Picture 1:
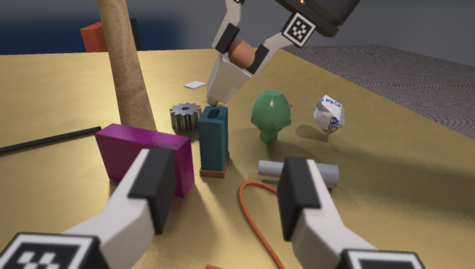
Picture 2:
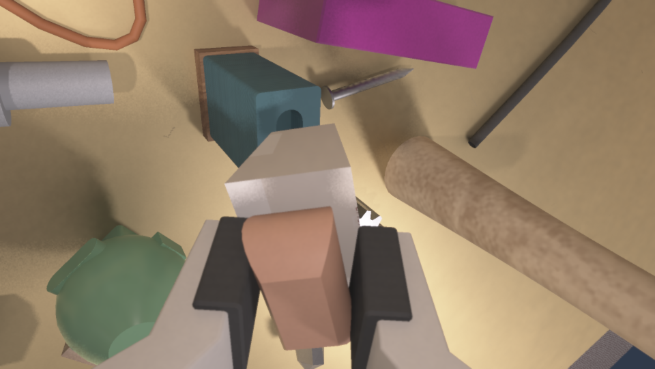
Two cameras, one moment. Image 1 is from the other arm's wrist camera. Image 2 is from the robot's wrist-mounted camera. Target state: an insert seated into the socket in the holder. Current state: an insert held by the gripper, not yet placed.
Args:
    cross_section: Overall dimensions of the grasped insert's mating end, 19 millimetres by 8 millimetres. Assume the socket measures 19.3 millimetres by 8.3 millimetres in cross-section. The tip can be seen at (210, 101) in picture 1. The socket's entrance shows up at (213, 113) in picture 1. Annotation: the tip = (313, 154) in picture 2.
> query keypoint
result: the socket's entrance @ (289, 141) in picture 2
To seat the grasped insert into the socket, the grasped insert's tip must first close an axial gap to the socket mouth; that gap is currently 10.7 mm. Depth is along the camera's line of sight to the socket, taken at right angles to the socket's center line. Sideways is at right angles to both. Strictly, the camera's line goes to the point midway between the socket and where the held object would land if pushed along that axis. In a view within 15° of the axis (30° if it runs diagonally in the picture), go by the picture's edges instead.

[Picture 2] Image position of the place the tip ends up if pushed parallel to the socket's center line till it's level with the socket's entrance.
(295, 140)
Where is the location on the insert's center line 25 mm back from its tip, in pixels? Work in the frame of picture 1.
(226, 75)
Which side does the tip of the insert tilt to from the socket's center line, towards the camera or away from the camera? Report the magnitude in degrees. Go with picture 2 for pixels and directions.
18.2° away
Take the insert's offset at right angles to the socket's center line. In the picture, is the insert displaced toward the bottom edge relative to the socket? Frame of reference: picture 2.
No
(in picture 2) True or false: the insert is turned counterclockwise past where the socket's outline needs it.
True
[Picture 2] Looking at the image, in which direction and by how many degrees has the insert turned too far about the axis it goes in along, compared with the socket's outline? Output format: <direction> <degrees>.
counterclockwise 13.9
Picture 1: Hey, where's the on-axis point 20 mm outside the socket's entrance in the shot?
(212, 90)
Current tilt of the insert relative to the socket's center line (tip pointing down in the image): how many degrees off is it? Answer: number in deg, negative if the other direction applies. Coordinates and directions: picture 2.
-26.4
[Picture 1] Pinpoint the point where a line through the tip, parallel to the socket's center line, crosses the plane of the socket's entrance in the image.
(211, 113)
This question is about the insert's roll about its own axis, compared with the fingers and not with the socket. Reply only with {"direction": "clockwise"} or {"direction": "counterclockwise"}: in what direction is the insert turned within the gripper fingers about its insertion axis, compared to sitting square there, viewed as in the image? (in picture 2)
{"direction": "counterclockwise"}
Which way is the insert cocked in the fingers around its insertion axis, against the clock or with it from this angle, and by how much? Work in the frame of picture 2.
Against the clock, 13.9°
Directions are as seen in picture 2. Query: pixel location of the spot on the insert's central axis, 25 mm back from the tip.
(309, 214)
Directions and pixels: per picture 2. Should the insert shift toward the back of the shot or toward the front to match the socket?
Toward the front
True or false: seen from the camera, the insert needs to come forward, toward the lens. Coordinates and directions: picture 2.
True
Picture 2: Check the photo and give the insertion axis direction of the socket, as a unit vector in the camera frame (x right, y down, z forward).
[-0.51, -0.43, 0.75]
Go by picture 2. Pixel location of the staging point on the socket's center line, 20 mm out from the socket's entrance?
(324, 170)
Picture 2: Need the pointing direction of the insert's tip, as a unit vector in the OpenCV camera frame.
[0.01, -0.59, 0.81]
